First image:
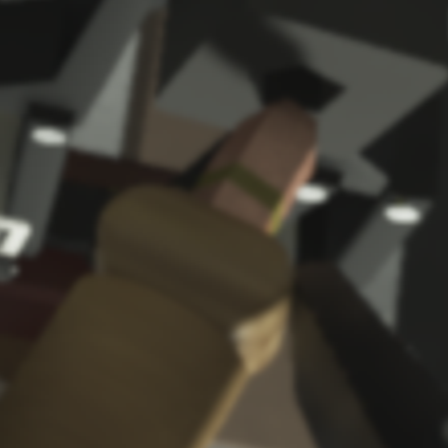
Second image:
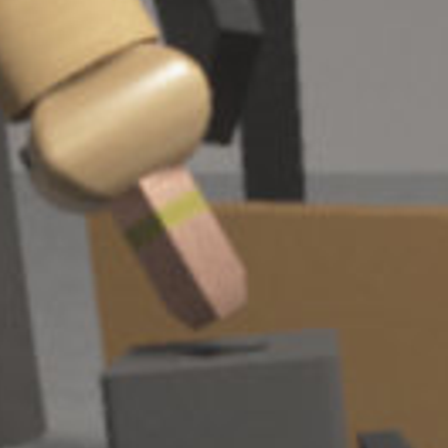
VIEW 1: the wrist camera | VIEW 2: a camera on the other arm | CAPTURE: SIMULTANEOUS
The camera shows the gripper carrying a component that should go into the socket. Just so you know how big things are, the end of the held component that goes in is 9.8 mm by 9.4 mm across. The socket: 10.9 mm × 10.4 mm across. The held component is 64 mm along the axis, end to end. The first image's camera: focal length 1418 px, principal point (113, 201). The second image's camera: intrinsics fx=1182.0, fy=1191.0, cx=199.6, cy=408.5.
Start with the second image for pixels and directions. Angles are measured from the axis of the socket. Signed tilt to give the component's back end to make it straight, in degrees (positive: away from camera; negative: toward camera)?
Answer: -2.8°
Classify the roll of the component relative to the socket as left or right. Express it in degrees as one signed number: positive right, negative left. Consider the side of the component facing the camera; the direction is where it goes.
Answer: +21.0
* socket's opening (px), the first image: (295, 90)
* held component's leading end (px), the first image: (292, 121)
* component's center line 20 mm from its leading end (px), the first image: (209, 254)
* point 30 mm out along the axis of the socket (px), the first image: (277, 343)
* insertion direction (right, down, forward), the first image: [0.12, -0.91, 0.41]
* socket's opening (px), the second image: (226, 350)
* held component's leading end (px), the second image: (221, 316)
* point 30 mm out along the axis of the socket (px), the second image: (199, 81)
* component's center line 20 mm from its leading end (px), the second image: (132, 162)
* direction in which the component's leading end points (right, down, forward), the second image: [0.51, 0.86, 0.10]
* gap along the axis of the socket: 4 mm
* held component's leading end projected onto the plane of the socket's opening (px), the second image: (225, 350)
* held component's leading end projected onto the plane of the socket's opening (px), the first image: (294, 90)
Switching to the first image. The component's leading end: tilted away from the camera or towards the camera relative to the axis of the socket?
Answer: away
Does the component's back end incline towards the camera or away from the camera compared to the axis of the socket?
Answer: towards
